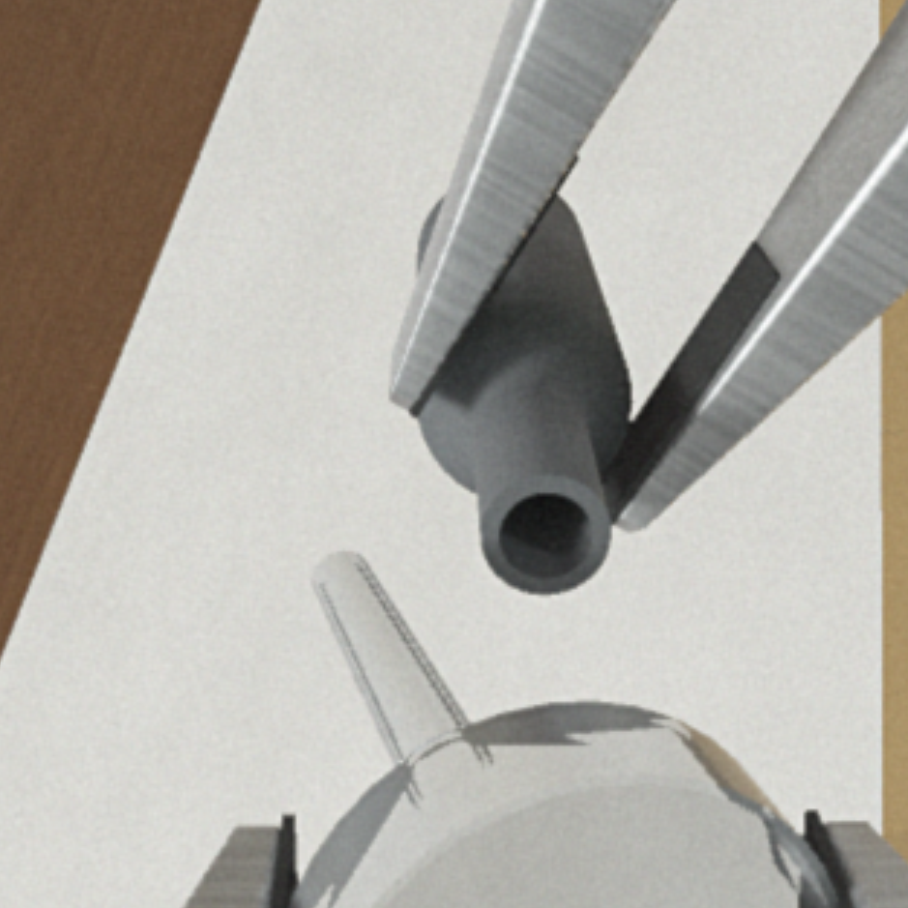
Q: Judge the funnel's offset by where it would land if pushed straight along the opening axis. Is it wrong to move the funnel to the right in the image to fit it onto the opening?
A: No
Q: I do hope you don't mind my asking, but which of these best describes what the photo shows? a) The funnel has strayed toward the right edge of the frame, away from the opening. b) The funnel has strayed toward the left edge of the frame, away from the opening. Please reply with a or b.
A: b
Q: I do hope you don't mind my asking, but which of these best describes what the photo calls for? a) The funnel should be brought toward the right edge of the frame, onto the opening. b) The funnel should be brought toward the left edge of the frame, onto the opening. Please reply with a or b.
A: a
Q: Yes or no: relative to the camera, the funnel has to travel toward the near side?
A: Yes
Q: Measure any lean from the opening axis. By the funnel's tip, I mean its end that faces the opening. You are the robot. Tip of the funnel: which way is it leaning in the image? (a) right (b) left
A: b
